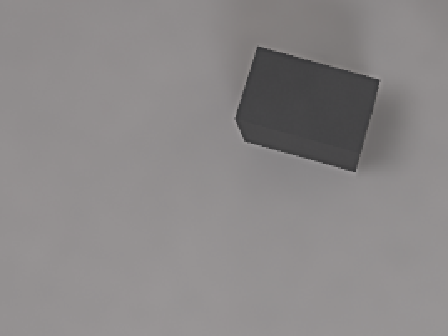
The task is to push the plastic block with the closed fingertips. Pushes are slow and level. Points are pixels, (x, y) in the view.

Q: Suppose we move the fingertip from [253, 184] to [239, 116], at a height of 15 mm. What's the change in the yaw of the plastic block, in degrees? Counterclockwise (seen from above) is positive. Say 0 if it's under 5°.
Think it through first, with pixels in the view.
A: In the view, it goes mostly up.
The center of mass is at [308, 112].
The push's line passes left of the center of mass.
Pushing up, left of the center of mass, turns it clockwise.
Answer: -38
